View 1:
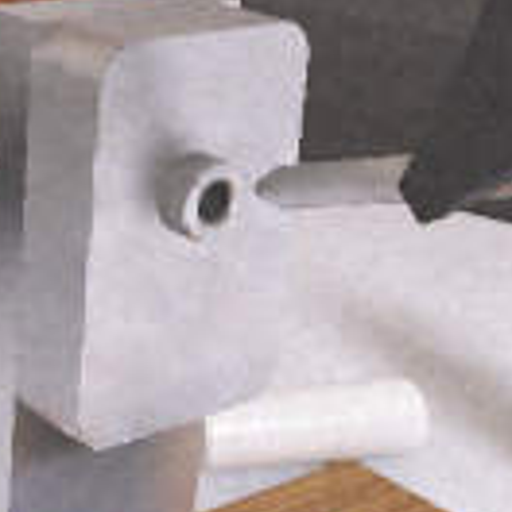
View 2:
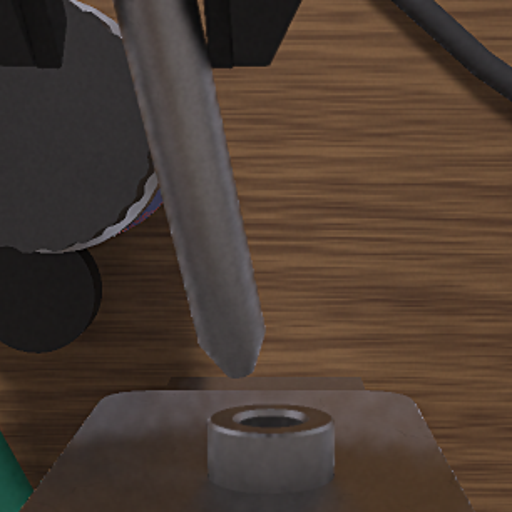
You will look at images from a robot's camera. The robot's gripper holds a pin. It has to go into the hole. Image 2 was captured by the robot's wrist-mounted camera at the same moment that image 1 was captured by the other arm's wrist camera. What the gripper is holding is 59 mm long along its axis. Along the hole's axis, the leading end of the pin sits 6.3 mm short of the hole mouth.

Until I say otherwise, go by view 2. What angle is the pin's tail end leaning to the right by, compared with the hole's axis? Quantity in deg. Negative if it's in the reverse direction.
-10
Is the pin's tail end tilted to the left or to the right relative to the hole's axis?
Left
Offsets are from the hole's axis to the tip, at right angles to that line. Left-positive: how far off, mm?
3.4 mm
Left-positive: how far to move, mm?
-3.4 mm
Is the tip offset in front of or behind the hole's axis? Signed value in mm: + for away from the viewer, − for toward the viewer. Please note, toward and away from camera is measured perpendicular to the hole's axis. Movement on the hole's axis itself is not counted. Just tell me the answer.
-3.9
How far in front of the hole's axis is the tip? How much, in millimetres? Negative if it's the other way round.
3.9
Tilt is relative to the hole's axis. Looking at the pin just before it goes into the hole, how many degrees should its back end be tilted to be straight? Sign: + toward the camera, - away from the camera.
-18°
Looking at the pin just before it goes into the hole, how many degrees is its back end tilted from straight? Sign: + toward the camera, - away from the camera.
+18°
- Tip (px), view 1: [260, 189]
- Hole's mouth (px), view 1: [217, 203]
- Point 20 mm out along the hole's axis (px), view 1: [304, 240]
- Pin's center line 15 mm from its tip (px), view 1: [337, 183]
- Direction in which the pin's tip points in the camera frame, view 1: [-0.70, 0.09, 0.71]
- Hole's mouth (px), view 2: [270, 418]
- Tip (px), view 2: [240, 370]
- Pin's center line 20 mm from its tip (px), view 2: [200, 196]
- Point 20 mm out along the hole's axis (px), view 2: [270, 240]
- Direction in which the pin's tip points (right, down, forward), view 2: [0.17, 0.80, 0.57]
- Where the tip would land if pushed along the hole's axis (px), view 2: [240, 426]
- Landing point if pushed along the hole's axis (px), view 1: [233, 178]
